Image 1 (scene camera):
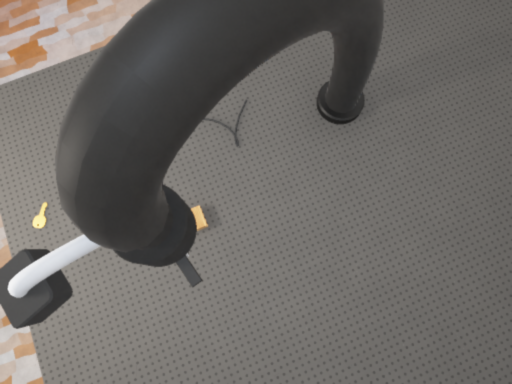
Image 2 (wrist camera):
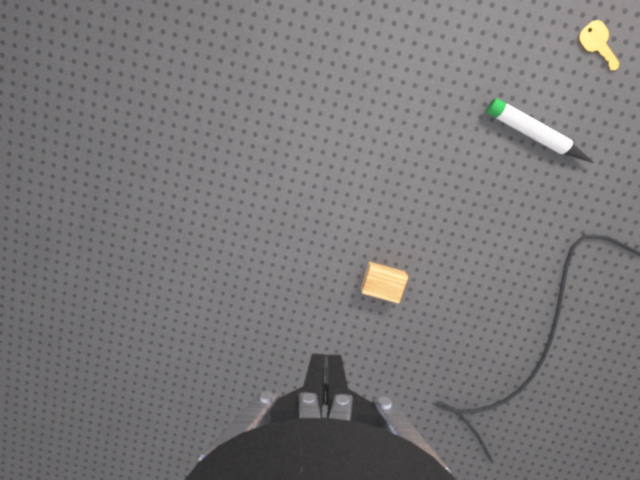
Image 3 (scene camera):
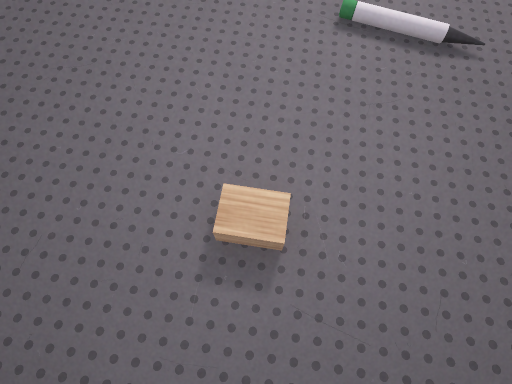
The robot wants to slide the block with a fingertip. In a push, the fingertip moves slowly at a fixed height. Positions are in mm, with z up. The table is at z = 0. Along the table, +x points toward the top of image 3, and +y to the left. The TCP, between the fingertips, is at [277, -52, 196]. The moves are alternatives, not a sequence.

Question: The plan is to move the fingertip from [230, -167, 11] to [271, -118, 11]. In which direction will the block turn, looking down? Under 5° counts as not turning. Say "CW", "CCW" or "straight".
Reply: CCW

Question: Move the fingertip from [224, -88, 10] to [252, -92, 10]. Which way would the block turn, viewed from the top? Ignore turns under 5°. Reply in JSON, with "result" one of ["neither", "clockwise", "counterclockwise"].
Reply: {"result": "clockwise"}

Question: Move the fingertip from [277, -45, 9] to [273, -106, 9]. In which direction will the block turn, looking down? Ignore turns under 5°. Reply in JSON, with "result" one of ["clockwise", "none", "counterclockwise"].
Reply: {"result": "clockwise"}

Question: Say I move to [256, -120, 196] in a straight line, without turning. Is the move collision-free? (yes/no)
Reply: yes

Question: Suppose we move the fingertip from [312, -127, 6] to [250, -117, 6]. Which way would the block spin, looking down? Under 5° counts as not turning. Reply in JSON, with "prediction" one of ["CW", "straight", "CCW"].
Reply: {"prediction": "CW"}
